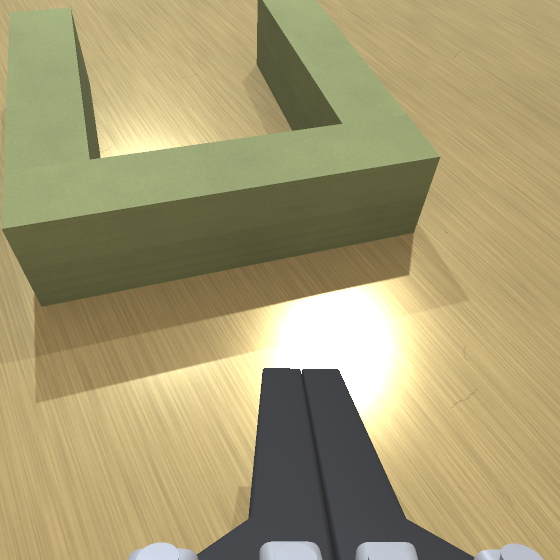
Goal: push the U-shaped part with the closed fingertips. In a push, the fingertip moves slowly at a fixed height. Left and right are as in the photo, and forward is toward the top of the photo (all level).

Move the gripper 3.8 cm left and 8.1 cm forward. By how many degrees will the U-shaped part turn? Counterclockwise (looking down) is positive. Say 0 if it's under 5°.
-13
